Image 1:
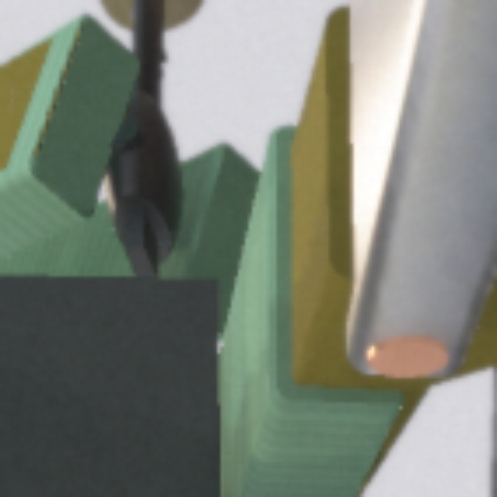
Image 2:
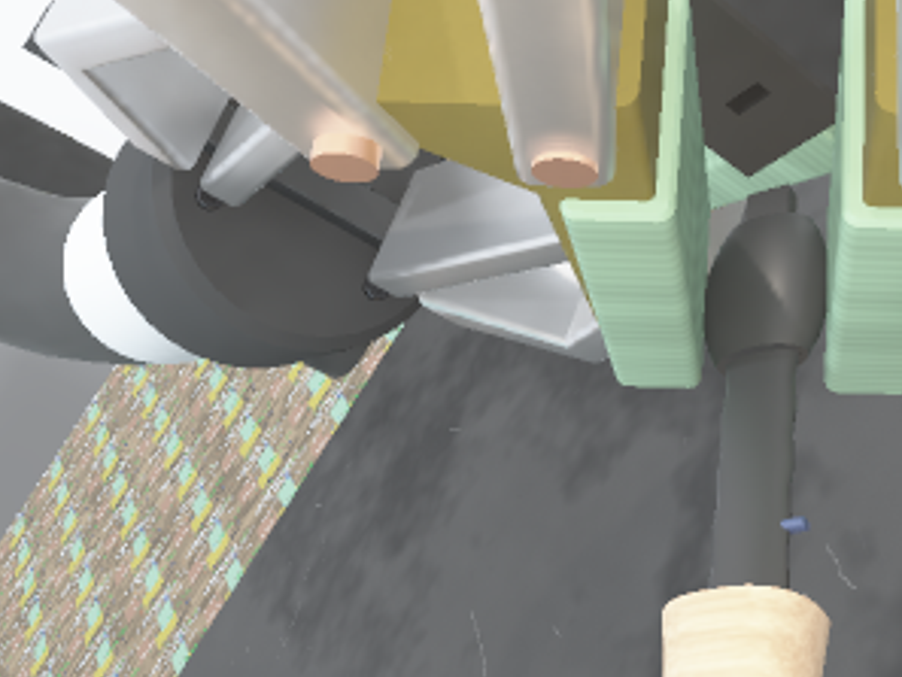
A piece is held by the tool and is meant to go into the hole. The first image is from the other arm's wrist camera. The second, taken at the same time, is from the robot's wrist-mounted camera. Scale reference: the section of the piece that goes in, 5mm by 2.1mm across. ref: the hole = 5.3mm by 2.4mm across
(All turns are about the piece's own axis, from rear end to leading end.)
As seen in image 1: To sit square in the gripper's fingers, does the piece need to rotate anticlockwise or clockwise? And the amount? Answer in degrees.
25° anticlockwise
